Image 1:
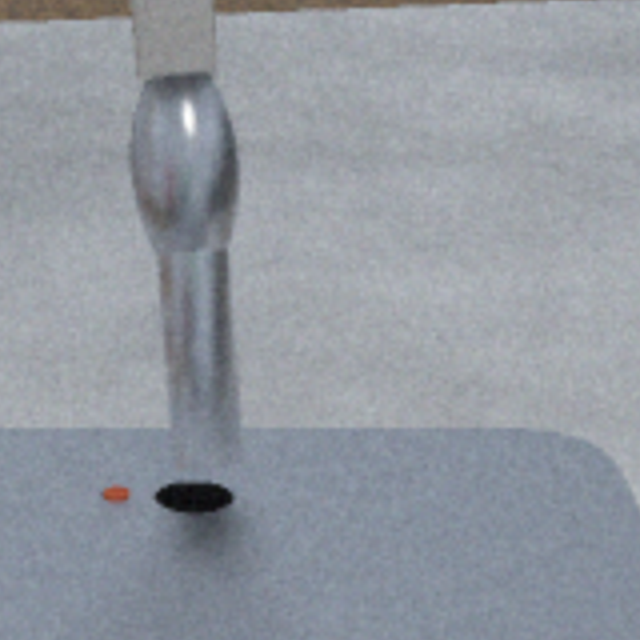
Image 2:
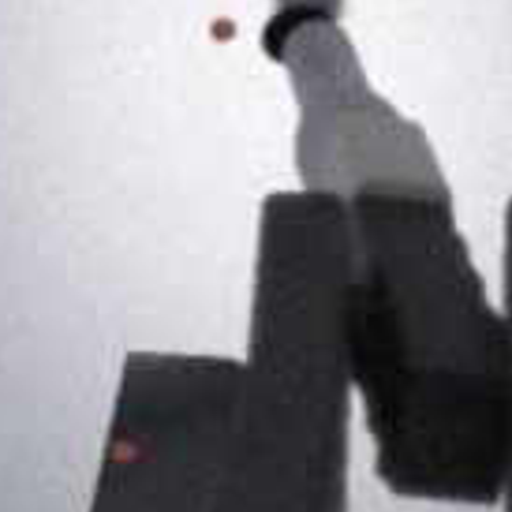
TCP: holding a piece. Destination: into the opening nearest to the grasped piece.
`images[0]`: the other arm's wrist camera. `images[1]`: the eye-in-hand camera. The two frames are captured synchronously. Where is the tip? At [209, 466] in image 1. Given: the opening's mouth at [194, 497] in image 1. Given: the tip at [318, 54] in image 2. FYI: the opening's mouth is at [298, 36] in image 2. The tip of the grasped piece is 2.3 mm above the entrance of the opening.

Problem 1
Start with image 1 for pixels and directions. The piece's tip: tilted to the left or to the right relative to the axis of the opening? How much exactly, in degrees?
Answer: Right, 5°
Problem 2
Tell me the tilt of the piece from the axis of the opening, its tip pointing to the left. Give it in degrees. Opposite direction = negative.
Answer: -5
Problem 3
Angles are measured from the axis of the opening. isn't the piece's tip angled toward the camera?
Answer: yes
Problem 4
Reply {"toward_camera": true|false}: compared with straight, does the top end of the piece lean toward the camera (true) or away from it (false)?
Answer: {"toward_camera": false}
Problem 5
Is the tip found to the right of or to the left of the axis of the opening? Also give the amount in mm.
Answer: Right, 1 mm
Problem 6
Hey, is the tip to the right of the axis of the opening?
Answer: Yes
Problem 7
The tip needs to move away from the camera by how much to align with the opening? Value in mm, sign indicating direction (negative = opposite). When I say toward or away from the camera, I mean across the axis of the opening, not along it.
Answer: 0
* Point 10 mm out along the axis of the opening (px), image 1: [195, 370]
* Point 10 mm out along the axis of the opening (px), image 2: [315, 121]
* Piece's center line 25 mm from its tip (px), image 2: [360, 170]
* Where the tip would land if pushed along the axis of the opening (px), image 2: [314, 34]
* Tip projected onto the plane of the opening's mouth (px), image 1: [209, 495]
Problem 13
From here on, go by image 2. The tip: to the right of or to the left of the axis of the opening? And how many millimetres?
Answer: Right, 1 mm
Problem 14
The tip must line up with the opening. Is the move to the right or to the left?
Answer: Left
